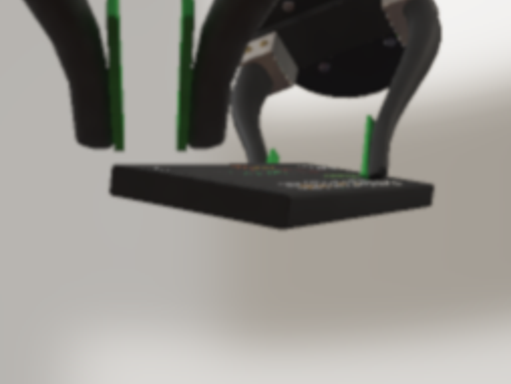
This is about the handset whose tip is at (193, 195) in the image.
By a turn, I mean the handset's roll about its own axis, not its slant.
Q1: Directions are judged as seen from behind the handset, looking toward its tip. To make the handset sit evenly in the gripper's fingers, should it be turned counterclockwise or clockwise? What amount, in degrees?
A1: Clockwise, 26°
